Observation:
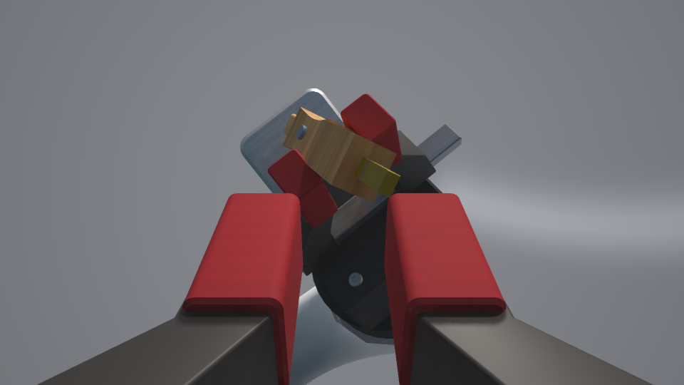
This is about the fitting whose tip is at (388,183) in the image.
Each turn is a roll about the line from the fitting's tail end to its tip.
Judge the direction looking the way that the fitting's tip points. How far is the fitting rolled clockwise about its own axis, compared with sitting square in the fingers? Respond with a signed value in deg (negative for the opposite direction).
28
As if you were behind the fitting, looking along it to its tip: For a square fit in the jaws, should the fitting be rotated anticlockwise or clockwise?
Anticlockwise
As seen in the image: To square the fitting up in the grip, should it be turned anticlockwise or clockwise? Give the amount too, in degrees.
Clockwise, 28°
